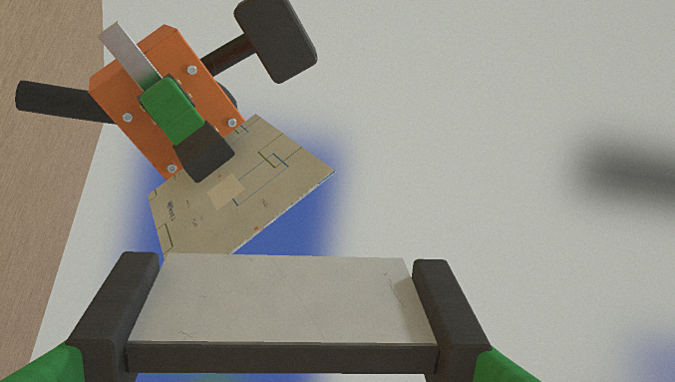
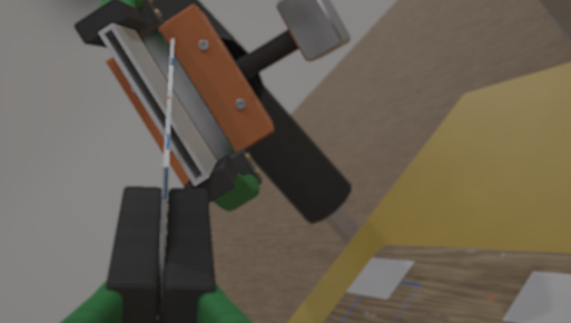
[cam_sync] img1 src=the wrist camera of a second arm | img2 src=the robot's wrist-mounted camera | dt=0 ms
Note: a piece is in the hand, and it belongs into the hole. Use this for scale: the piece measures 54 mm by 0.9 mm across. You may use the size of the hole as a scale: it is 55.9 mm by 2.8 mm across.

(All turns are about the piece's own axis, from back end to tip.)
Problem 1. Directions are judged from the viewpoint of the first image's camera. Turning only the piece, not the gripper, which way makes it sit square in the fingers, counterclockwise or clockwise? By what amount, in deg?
0°
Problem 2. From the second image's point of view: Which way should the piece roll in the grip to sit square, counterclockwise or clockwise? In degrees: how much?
0°
